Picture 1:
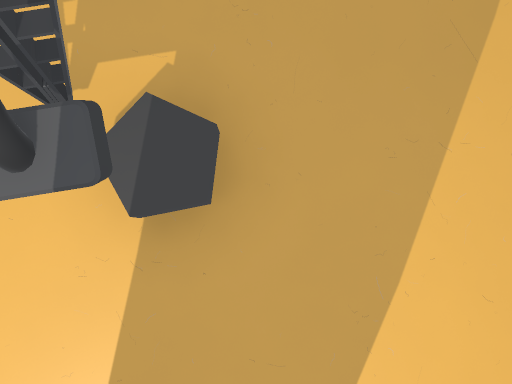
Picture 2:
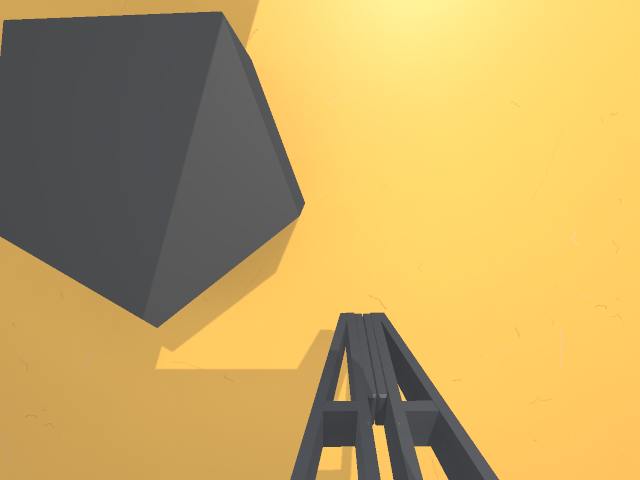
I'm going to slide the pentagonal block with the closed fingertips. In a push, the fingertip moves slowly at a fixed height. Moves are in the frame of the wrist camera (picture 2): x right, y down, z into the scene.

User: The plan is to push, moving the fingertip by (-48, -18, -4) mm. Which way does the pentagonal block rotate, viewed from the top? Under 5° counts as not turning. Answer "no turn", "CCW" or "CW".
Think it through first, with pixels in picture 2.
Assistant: The push goes from (361, 326) to (153, 251).
In picture 2, it goes mostly left.
The center of mass is at (165, 169).
The push's line passes below the center of mass.
Pushing left, below the center of mass, turns it clockwise.
Answer: CW
